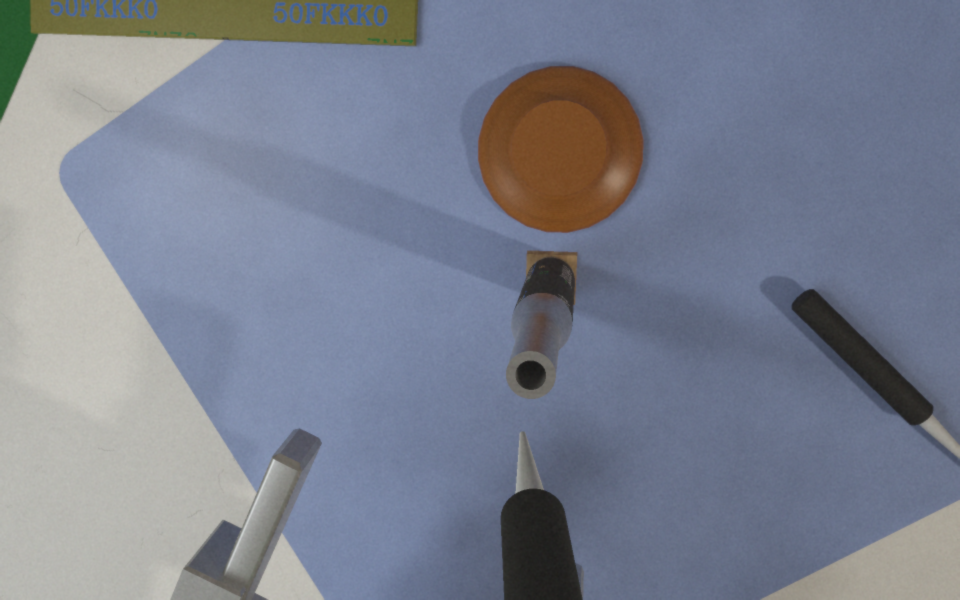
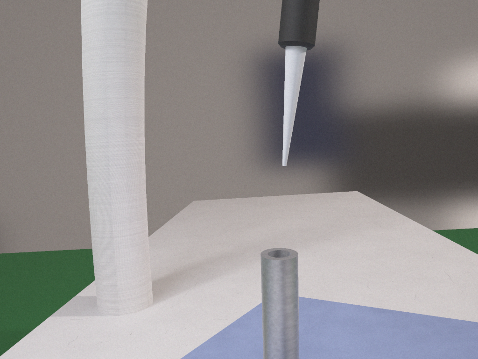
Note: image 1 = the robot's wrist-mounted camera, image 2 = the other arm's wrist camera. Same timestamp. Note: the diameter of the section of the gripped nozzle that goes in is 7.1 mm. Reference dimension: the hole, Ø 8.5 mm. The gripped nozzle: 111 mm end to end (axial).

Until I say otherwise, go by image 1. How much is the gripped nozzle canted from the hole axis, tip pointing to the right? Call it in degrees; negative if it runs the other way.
-7

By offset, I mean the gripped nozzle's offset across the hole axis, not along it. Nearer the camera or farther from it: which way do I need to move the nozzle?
Nearer the camera.

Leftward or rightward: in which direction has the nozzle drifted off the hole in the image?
Rightward

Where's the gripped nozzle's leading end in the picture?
(522, 434)

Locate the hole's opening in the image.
(530, 375)

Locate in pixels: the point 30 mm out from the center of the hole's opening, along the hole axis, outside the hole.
(522, 412)

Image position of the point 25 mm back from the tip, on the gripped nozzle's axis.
(528, 481)

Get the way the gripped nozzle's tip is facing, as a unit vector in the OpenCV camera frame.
[0.00, -0.23, 0.97]

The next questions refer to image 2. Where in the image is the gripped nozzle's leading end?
(284, 165)

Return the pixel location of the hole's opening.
(279, 253)

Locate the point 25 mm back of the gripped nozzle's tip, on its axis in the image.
(291, 92)

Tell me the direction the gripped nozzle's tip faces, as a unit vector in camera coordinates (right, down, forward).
[-0.09, 0.99, 0.13]

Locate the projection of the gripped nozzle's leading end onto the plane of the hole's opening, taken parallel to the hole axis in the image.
(285, 257)

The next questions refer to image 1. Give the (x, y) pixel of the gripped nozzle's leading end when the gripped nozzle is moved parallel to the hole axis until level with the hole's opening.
(531, 390)

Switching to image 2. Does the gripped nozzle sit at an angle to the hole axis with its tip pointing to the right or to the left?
Left

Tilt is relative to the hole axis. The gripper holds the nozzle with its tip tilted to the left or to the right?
The tip is tilted to the left.
